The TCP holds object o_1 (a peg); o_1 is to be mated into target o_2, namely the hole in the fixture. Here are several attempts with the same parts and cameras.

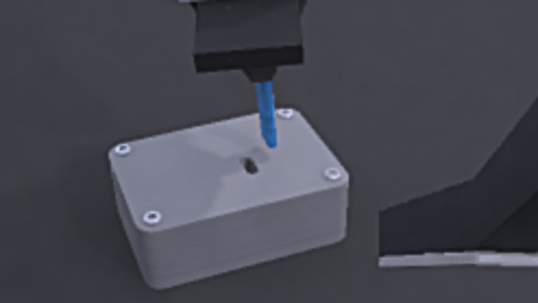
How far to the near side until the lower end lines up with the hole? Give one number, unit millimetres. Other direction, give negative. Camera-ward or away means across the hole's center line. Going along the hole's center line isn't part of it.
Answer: +7

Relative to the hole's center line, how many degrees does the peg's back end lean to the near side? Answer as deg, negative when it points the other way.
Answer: +7

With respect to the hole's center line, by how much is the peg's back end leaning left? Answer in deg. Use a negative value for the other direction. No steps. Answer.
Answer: +4

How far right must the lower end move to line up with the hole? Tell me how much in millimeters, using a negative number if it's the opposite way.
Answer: -7

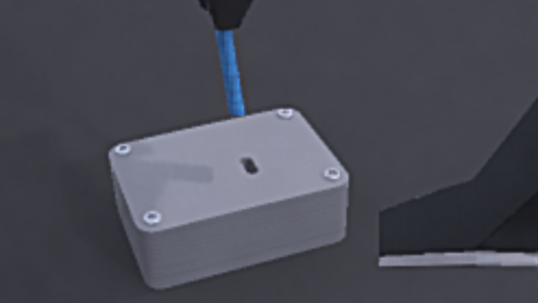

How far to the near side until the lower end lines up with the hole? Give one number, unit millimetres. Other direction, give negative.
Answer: -1

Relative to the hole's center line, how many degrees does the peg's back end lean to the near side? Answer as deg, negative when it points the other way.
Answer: -17

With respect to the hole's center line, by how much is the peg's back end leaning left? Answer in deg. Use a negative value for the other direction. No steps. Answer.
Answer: +7

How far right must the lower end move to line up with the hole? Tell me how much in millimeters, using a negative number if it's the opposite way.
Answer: +3

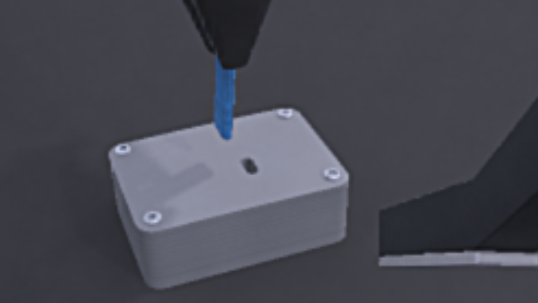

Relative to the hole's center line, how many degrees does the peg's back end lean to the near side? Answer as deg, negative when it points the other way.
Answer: +11

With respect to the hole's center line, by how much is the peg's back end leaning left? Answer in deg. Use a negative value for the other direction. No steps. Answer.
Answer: -4

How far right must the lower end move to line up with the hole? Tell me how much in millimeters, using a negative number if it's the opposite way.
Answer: +8

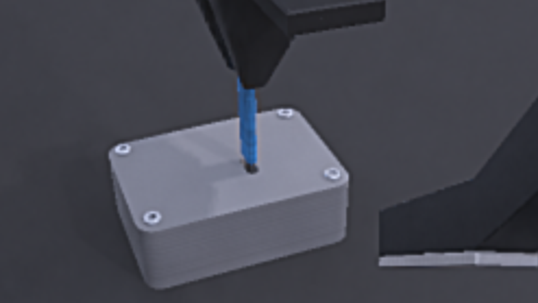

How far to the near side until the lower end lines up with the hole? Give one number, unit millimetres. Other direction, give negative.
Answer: 0

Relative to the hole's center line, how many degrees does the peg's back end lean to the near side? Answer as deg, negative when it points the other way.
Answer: 0

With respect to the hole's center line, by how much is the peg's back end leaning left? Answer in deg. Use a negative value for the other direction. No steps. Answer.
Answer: 0

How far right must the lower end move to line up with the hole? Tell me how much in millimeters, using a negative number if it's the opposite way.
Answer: 0

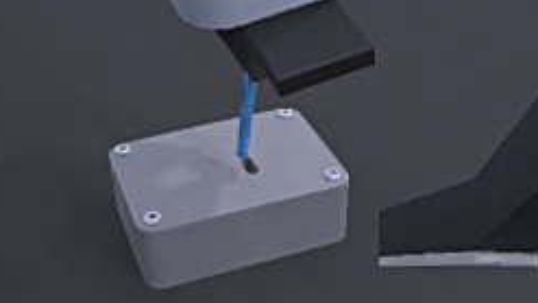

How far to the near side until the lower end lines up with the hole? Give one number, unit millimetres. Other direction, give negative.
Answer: -4

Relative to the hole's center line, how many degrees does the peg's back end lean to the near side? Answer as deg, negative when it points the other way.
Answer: -20

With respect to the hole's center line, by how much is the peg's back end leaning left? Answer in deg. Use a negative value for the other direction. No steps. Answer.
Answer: -9

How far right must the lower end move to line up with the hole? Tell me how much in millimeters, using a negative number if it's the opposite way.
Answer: +2

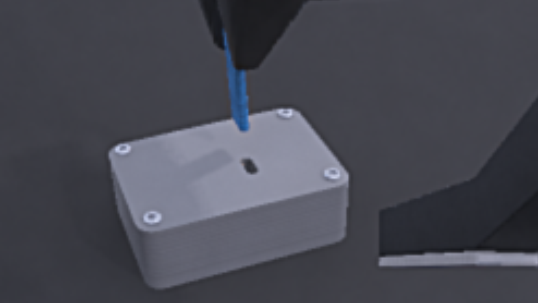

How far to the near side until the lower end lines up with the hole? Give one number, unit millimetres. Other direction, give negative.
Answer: +8

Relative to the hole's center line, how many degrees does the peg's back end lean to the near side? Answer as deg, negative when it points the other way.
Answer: +15

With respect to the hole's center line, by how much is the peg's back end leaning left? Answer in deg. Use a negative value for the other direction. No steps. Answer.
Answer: +2

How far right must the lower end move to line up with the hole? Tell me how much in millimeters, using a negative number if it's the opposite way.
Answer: +2
